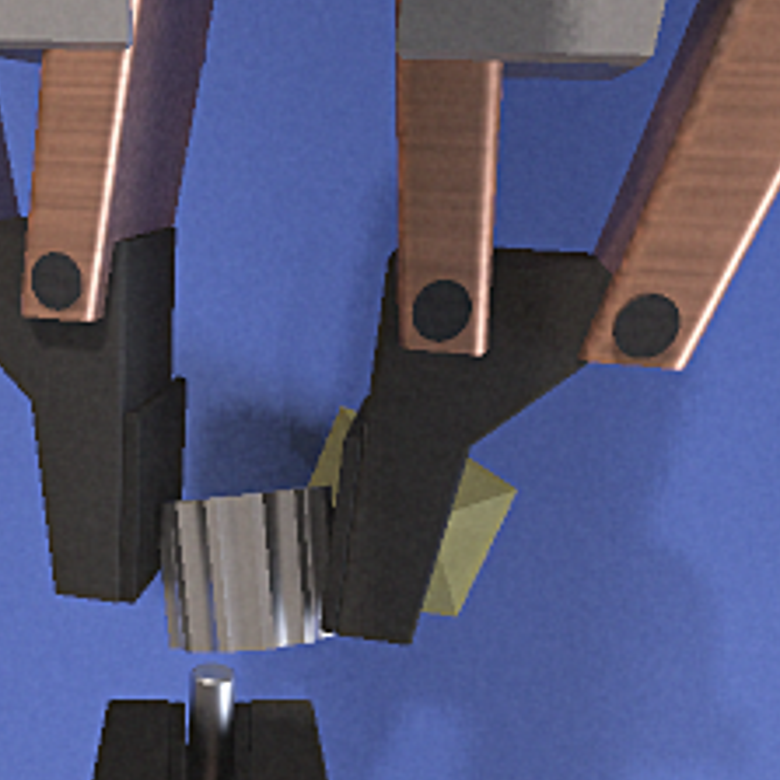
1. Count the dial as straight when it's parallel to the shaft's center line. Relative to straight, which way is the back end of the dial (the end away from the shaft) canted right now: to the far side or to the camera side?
Far side
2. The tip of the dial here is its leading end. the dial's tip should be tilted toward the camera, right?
no
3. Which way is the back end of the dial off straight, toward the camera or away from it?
Away from the camera, by 13.8°.
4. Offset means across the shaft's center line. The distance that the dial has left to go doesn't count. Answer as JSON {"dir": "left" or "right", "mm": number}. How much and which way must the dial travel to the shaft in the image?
{"dir": "left", "mm": 4.3}
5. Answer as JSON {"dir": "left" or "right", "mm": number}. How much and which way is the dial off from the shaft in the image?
{"dir": "right", "mm": 4.3}
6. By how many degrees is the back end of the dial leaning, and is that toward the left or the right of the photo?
7.5°, toward the left.
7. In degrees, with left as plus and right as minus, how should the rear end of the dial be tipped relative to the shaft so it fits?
-7.5°
